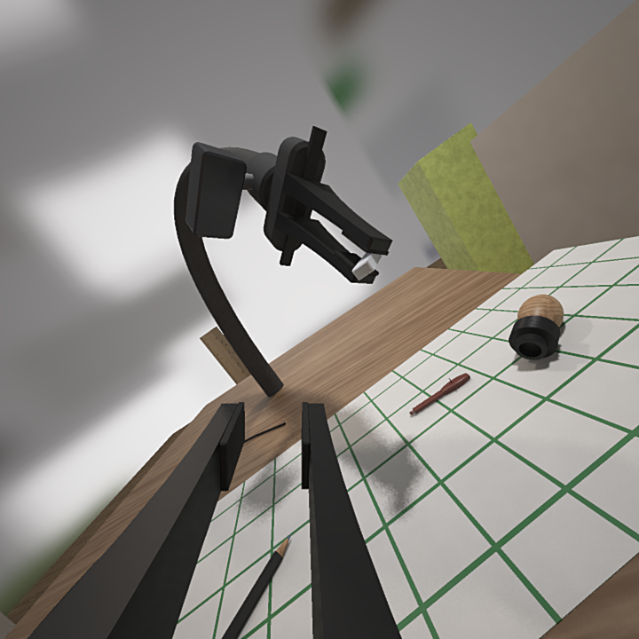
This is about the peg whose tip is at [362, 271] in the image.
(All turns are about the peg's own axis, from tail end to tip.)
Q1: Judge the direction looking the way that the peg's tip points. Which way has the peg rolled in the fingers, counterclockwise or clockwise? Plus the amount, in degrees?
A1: Counterclockwise, 31.3 degrees
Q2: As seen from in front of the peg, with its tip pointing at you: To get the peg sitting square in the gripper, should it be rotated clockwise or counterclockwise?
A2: Counterclockwise
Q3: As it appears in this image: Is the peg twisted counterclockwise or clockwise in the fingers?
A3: Clockwise
